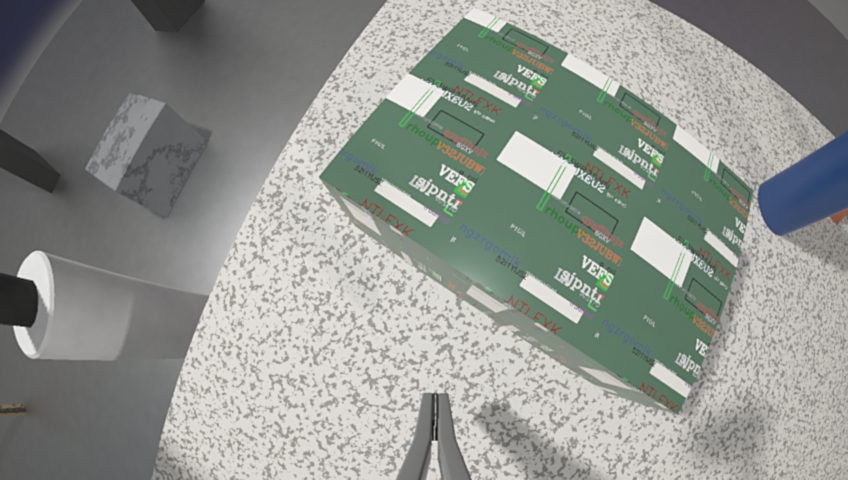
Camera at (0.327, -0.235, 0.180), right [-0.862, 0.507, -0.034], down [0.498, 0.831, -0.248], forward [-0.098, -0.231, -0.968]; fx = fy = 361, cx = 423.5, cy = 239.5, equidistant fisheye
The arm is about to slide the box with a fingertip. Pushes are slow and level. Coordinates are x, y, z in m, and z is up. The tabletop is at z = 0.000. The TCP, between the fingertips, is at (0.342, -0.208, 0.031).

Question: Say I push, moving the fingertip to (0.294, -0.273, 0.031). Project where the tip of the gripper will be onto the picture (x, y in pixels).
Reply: (455, 213)

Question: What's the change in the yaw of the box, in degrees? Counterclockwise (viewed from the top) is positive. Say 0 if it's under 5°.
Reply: -19

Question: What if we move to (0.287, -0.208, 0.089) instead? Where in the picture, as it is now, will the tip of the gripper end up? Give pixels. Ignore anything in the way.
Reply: (612, 331)
